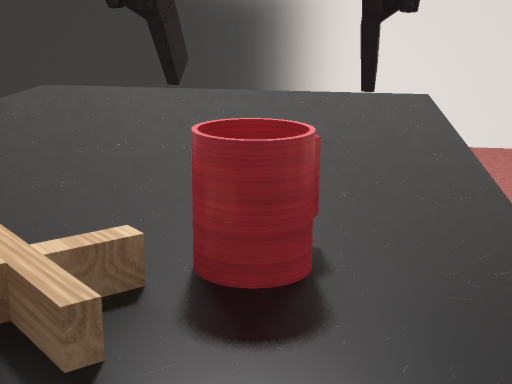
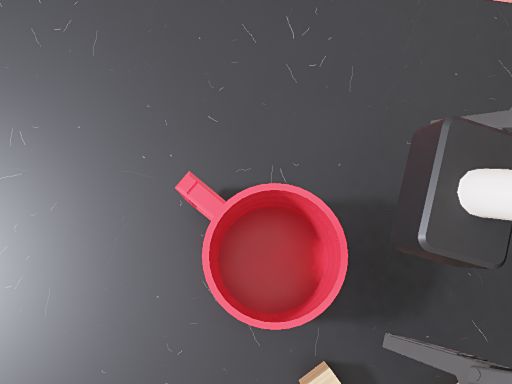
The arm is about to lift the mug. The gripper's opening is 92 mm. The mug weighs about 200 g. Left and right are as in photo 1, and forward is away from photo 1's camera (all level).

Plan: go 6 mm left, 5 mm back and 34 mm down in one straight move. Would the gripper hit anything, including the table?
No.
